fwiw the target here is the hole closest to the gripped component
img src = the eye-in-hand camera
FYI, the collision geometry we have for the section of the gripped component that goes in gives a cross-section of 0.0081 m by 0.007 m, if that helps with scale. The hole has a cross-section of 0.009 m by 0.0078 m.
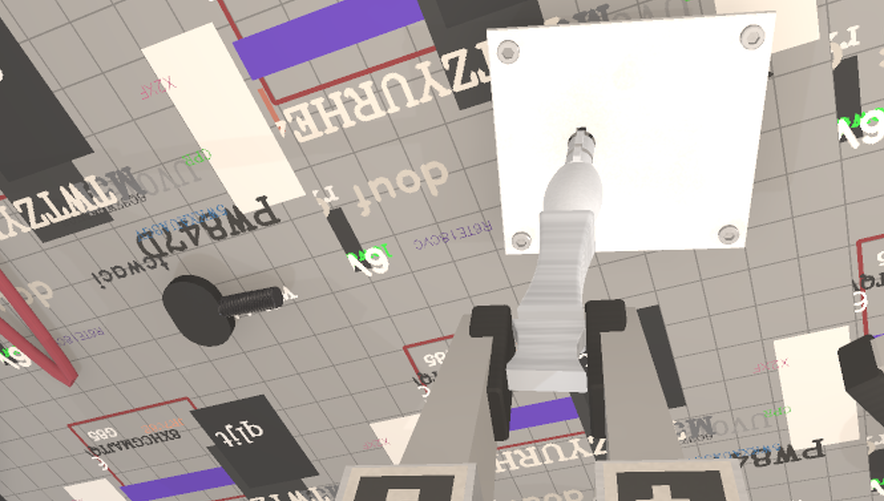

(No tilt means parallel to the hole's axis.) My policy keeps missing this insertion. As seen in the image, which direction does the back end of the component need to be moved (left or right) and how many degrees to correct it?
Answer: Right, 5 degrees

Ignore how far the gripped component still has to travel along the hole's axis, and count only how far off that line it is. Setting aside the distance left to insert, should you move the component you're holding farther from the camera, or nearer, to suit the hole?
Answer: Farther
